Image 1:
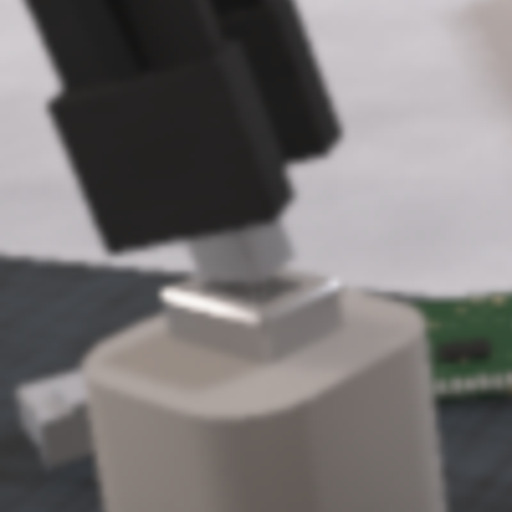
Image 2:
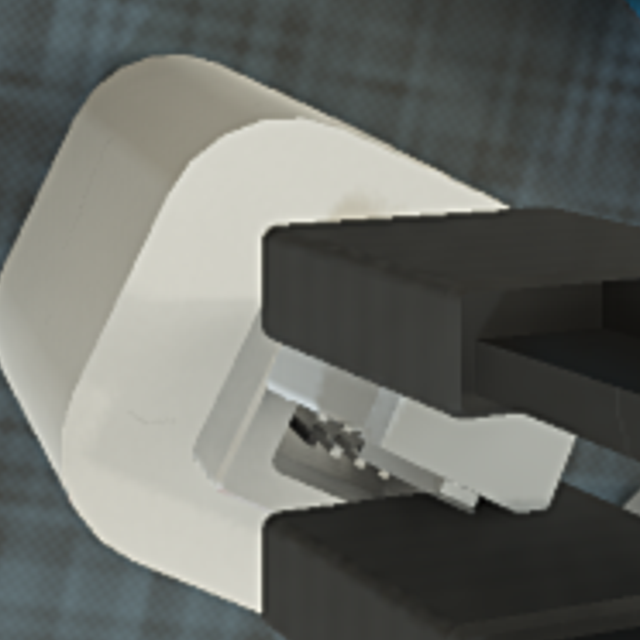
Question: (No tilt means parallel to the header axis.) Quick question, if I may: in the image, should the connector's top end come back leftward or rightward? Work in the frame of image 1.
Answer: It should come back 12.6° rightward.
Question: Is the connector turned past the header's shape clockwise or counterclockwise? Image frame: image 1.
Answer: clockwise
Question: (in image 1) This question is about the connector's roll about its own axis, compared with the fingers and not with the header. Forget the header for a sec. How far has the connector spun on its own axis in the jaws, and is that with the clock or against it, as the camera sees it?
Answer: 27.1 degrees with the clock
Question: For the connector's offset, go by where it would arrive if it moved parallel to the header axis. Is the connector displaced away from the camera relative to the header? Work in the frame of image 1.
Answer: No
